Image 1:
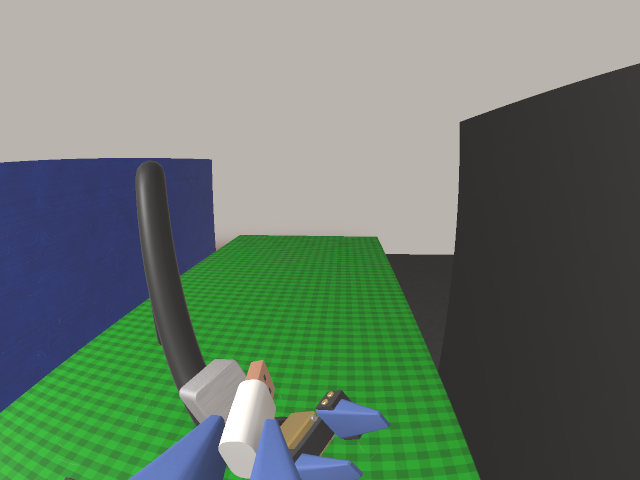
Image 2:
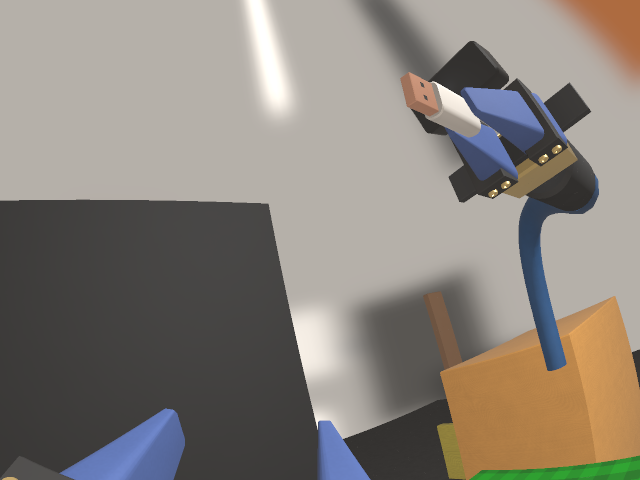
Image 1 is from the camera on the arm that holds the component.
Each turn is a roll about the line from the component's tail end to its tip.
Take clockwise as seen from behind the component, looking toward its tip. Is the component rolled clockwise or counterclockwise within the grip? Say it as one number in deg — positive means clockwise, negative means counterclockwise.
-14
